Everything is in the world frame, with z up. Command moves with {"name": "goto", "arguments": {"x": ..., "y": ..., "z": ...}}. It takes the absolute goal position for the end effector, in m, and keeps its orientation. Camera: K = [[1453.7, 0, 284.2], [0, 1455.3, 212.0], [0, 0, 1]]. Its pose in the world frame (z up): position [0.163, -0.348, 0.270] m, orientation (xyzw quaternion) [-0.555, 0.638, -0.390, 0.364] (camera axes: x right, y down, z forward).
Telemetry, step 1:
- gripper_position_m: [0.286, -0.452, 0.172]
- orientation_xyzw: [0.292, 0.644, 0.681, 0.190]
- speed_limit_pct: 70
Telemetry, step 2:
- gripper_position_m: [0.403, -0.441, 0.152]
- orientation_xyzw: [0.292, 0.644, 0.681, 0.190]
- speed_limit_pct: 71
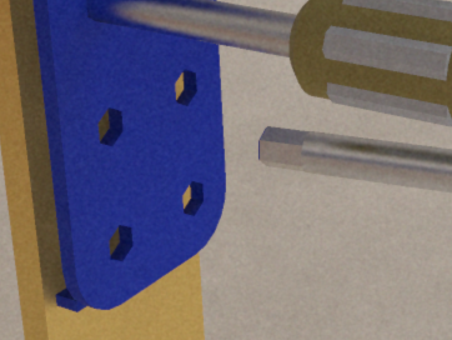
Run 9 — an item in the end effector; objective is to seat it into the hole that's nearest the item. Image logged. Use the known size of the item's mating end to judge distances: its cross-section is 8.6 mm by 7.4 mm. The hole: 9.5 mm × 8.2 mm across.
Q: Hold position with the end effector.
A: {"name": "goto", "arguments": {"x": 0.403, "y": -0.441, "z": 0.152}}
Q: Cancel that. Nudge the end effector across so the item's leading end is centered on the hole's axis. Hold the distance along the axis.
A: {"name": "goto", "arguments": {"x": 0.402, "y": -0.441, "z": 0.148}}
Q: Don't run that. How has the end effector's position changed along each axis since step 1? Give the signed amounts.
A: [0.117, 0.011, -0.020]
